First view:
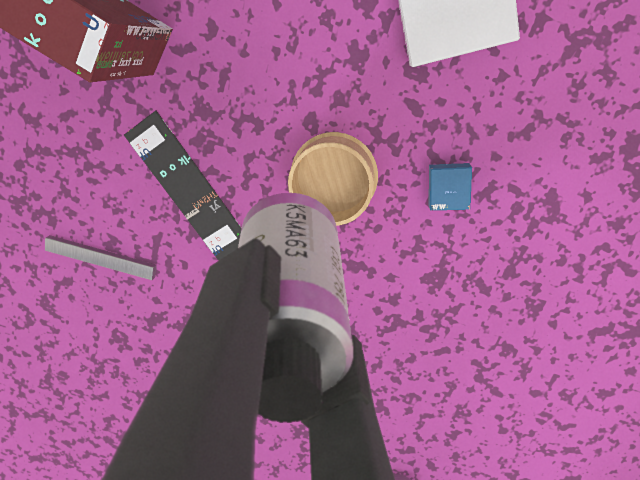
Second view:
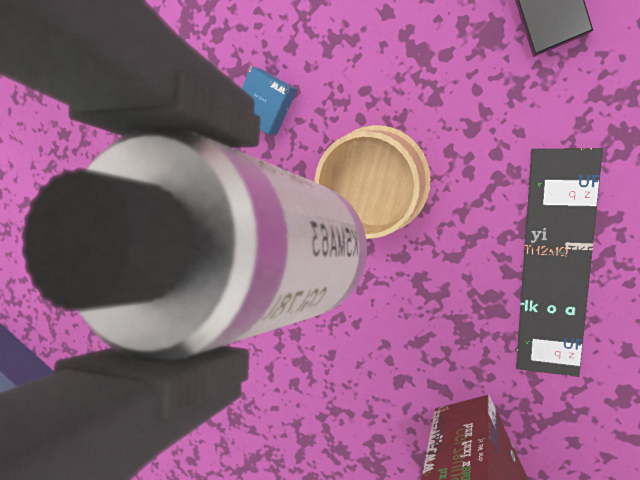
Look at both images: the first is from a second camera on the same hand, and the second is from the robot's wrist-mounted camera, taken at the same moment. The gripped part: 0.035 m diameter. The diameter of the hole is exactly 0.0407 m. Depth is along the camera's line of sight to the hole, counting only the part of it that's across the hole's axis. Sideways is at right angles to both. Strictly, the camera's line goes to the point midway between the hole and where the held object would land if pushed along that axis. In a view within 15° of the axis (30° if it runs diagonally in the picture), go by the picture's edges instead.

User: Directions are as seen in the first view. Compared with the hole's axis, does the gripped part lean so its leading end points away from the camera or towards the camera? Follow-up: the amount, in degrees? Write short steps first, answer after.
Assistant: Leading end at [289, 232]
50 mm back along its center line: [287, 326]
If it were straight, that would be at [256, 295]
The difference has a component of 18.5 px away from the camera
At about 3.07 px/mm, that's 18.5 / 3.07 = 6.0 mm
Its rear end leans asin(6.0 / 50) = 7° that way, so its leading end points towards the camera
=> towards, 7°

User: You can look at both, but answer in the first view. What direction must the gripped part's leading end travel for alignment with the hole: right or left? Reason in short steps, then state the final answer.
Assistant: Leading end at [289, 232], hole at [330, 185]
Gap along the axis ≈ 80.0 mm
Pushed straight in, it lands at [317, 178]
Its miss has a component of 14.4 px left
Scale that way ≈ 1.92 px/mm
Offset = 14.4 / 1.92 = 7.5 mm
=> right

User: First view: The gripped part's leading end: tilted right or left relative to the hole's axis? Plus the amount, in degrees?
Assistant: left, 14°

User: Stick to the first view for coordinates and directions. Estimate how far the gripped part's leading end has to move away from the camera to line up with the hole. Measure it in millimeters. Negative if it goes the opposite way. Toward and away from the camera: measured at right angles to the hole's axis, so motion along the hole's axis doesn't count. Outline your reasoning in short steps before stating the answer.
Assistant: The first view: leading end at [289, 232], hole at [330, 185]
The second view: leading end at [305, 249], hole at [364, 186]
Let g be the gap along the axis, d the offset away from the first view's camera, and s the offset to the right in the first view
s ≈ -7.5 mm
In the first view it looks 21.4 mm out along the axis: 0.28 g + 0.96 d + 0.05 s = 21.4
In the second view it looks 21.7 mm out along the axis: 0.27 g - 0.96 d + 0.08 s = 21.7
Solving: g = 80.1 mm, d = -0.7 mm
=> +0.7

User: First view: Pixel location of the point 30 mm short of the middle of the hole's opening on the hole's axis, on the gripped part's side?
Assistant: [323, 202]

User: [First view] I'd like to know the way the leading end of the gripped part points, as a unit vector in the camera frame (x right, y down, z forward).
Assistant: [-0.04, -0.55, 0.83]

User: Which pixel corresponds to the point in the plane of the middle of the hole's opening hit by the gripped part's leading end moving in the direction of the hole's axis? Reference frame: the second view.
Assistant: [373, 202]
